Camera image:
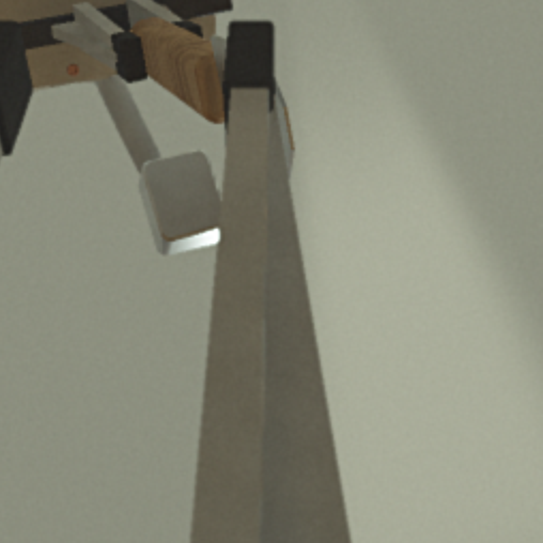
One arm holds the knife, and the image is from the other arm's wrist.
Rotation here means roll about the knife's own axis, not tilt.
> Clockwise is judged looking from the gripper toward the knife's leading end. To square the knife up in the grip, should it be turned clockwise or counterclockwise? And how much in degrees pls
3 degrees counterclockwise
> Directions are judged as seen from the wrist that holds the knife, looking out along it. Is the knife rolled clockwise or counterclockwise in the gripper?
clockwise
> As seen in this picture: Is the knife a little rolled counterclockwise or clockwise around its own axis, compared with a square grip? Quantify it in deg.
3 degrees counterclockwise
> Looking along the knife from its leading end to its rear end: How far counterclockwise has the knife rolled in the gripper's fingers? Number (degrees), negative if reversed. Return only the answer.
3
